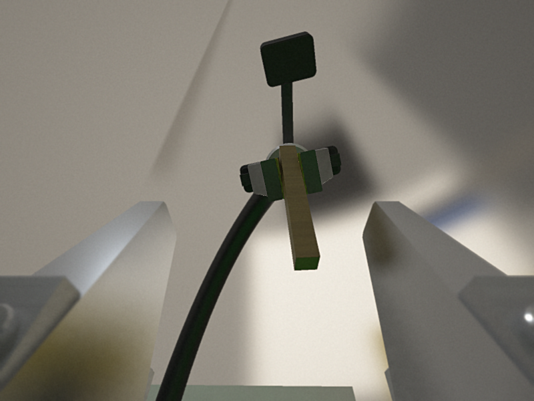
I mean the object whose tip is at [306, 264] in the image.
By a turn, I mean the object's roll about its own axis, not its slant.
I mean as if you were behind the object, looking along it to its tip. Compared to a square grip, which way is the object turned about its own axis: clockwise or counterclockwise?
Counterclockwise
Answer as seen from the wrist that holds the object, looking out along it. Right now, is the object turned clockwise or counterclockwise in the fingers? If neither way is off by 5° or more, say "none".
Counterclockwise
